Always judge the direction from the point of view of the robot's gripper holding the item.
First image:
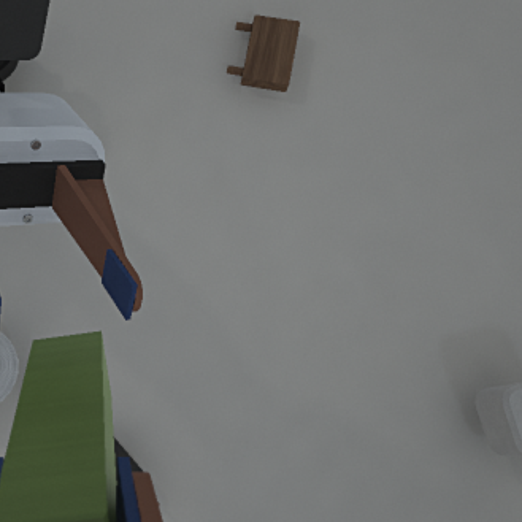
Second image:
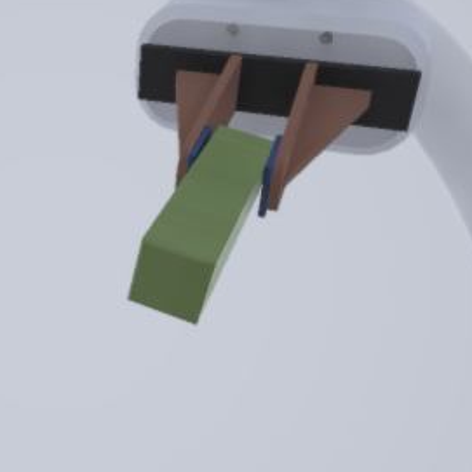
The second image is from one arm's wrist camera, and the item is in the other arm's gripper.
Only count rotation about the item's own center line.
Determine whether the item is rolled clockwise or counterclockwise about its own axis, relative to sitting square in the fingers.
Counterclockwise
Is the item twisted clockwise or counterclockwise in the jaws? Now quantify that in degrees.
Counterclockwise, 9°
